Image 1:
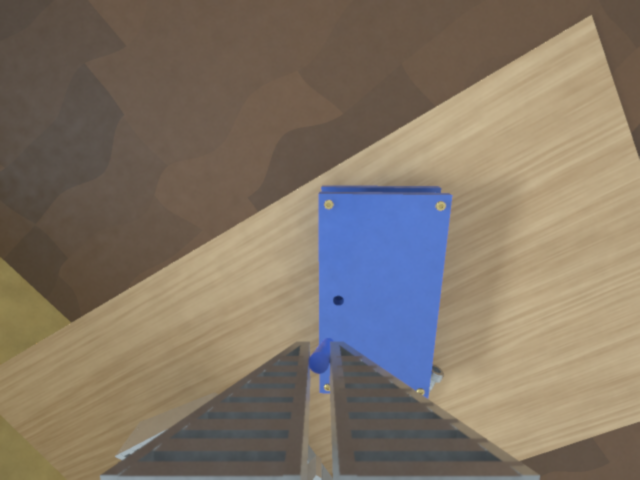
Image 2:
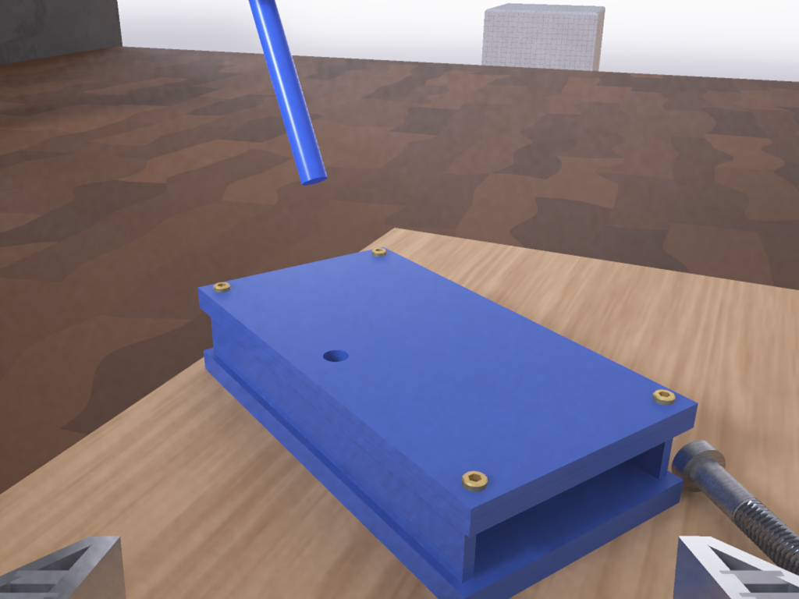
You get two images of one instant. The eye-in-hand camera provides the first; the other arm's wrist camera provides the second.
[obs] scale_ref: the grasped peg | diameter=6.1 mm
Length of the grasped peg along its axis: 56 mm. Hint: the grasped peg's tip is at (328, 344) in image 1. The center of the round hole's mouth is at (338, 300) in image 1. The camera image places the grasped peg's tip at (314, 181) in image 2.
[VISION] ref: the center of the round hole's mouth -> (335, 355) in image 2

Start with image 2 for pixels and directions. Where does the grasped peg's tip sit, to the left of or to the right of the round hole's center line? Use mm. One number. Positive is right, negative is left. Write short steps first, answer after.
Tip at (314, 181), round hole at (335, 355)
Gap along the axis ≈ 45.7 mm
Pushed straight in, it lands at (319, 356)
Its miss has a component of 16.5 px left
Scale that way ≈ 3.93 px/mm
Offset = 16.5 / 3.93 = 4.2 mm
Answer: -4.2
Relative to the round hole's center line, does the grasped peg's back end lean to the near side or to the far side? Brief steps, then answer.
If it were straight, the grasped peg would be seen about 75° from end-on
It's seen about 101° from end-on
Its back end leans 101 - 75 = 26° to the far side, so its tip points to the near side
Answer: Far side
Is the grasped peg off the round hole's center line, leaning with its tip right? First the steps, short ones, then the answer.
Tip at (314, 181)
30 mm back along its center line: (278, 58)
If it were straight, that would be at (311, 46)
The difference has a component of 34.6 px left
At about 4.47 px/mm, that's 34.6 / 4.47 = 7.7 mm
Its back end leans asin(7.7 / 30) = 15° that way, so its tip points right
Answer: Yes
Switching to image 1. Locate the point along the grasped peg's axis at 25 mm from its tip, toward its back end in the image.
(324, 351)
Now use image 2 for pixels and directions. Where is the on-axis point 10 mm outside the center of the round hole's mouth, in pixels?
(335, 320)
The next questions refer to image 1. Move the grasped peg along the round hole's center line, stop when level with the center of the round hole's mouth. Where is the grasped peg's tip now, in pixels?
(332, 297)
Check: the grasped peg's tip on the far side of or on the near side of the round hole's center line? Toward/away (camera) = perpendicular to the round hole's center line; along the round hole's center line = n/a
Near side
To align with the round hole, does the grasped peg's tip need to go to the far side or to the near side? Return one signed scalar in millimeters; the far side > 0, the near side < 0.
1.9
